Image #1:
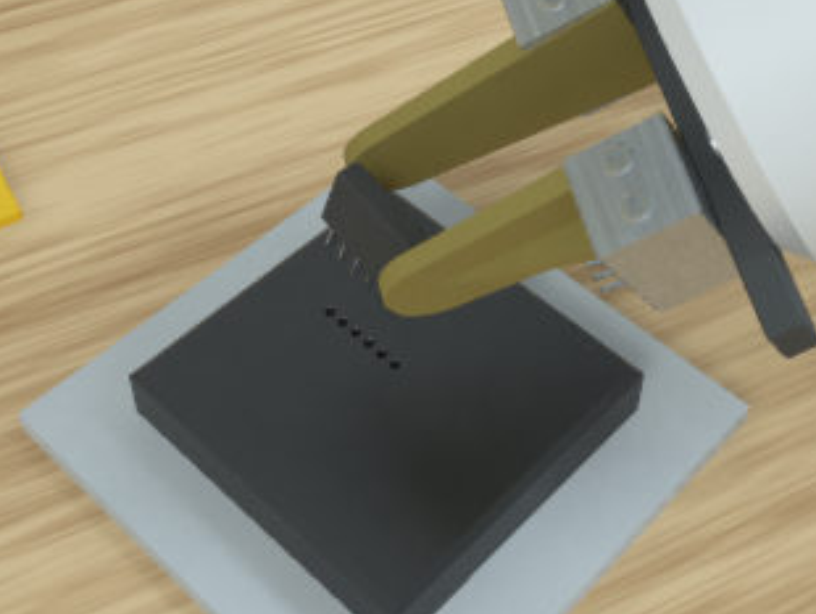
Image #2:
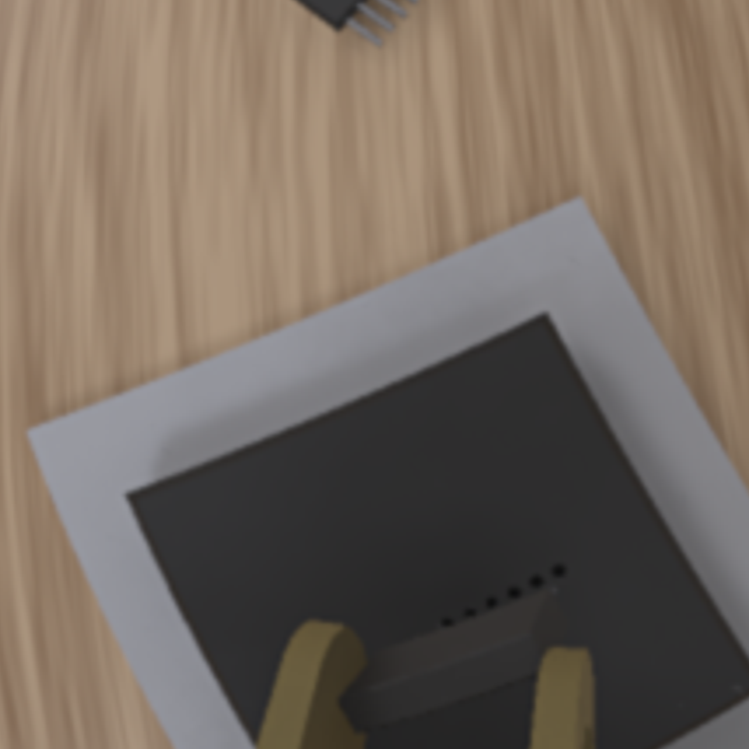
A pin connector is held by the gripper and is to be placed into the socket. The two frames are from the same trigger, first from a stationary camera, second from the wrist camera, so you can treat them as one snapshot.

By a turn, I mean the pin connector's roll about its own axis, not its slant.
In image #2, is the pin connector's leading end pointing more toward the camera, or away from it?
away

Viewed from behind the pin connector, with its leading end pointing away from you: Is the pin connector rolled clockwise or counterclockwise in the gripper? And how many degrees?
27 deg counterclockwise

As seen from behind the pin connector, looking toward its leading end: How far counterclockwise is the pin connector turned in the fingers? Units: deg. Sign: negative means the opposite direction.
27

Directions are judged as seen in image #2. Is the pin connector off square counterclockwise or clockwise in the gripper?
counterclockwise
